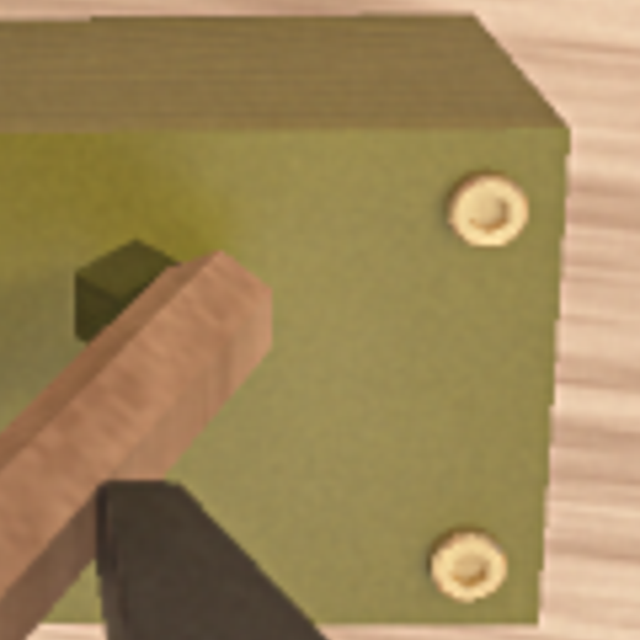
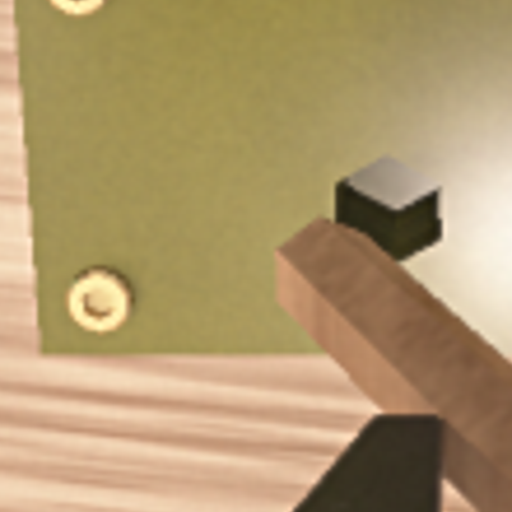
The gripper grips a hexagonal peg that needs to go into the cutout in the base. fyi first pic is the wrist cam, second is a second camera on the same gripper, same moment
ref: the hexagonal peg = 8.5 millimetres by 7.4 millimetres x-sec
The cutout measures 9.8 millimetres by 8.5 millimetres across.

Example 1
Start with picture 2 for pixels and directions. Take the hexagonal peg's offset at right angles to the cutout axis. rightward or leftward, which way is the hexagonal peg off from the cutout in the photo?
leftward

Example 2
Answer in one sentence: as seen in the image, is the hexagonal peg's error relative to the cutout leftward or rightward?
Its error is leftward.

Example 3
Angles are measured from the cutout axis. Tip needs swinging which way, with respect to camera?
Toward the camera.

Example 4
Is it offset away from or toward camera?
Away

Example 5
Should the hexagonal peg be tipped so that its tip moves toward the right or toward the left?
Its tip should move toward the right.

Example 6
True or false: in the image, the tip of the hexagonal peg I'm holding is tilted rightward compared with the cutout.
False
